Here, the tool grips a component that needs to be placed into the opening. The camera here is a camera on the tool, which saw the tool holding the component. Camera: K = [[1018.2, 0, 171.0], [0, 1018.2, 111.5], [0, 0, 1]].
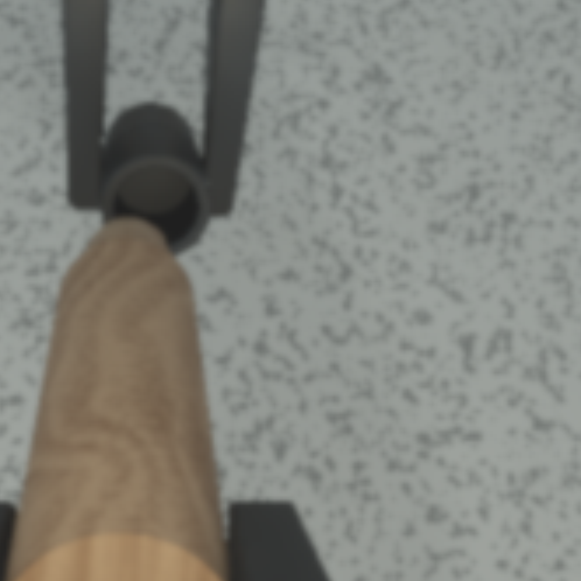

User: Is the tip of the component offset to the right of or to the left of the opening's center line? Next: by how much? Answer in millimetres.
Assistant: 5 mm left

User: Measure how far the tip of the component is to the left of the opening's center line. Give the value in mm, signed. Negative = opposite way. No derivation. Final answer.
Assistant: 5

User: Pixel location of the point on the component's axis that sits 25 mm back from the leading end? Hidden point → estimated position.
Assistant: [125, 330]

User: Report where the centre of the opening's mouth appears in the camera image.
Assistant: [156, 208]

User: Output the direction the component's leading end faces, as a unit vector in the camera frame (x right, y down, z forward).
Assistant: [-0.03, -0.24, 0.97]

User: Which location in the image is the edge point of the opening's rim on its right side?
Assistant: [198, 206]

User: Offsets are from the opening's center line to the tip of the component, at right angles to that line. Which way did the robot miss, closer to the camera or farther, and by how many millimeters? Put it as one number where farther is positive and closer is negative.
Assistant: +4 mm

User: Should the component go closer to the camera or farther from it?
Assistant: Closer

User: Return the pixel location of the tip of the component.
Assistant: [127, 256]

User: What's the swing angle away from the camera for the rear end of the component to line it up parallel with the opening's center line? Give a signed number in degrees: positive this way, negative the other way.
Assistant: 0.1

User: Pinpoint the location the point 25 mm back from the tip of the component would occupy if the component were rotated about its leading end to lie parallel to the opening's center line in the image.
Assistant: [128, 330]

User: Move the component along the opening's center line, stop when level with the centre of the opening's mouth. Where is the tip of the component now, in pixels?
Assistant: [126, 233]
